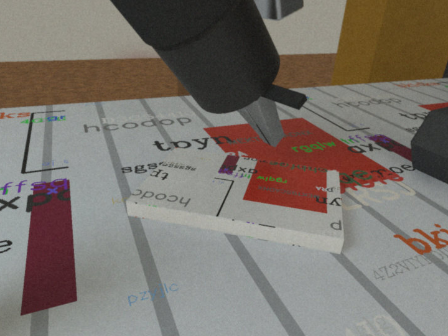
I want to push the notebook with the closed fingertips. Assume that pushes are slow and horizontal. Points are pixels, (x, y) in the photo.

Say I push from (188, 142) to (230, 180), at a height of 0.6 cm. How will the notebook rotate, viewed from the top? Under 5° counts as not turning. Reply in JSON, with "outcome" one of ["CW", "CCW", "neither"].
{"outcome": "CCW"}
